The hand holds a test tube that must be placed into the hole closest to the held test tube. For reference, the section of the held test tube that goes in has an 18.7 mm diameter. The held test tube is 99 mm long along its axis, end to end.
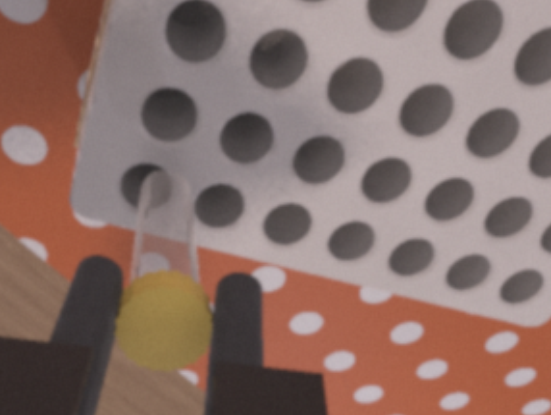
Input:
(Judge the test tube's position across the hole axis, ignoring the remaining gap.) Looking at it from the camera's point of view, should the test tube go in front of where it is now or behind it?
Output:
behind

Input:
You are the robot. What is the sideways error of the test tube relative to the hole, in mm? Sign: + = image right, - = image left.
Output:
+7.2 mm

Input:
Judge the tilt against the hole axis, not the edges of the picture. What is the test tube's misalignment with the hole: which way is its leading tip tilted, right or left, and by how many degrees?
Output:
Right, 2 degrees

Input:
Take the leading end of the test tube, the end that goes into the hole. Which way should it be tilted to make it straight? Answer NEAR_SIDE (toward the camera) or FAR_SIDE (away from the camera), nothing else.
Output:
NEAR_SIDE

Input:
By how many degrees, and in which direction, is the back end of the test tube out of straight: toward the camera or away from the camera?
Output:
11°, toward the camera
